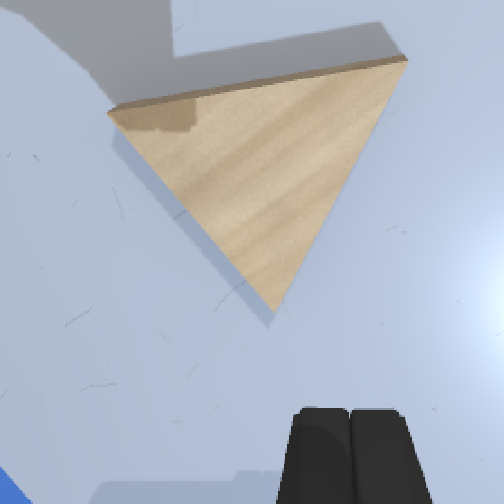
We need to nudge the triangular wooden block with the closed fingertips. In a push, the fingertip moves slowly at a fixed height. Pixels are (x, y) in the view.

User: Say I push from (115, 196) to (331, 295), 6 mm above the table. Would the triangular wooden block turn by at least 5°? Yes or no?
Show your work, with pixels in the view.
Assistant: In the view, it goes mostly right.
The center of mass is at (263, 163).
The push's line passes below the center of mass.
Pushing right, below the center of mass, turns it counterclockwise.
Answer: Yes
